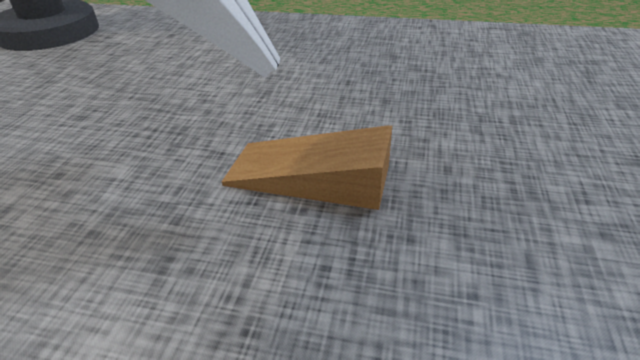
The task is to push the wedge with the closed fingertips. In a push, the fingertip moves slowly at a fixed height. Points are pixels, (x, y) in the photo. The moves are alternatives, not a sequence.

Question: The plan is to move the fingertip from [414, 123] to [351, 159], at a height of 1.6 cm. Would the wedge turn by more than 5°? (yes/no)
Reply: yes

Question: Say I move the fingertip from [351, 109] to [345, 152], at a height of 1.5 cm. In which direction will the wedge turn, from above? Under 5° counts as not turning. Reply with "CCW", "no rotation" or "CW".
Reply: CW

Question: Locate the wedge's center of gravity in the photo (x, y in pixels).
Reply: [326, 165]

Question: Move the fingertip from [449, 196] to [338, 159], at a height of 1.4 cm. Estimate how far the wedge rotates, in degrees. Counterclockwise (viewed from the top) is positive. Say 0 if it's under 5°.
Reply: 0
